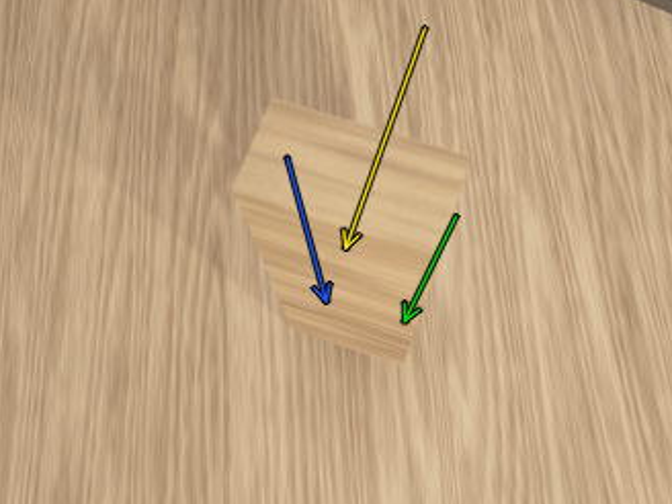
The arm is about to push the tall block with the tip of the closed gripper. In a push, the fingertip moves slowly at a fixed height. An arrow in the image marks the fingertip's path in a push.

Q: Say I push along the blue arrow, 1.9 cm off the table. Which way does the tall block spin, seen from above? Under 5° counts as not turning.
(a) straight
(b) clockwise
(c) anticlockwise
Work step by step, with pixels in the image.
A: The push goes from (287, 157) to (326, 301).
In the image, it goes mostly down.
The center of mass is at (355, 268). Projected to the push's height, it's at (356, 305).
The push's line passes left of the center of mass.
Pushing down, left of the center of mass, turns it counterclockwise.
Answer: c
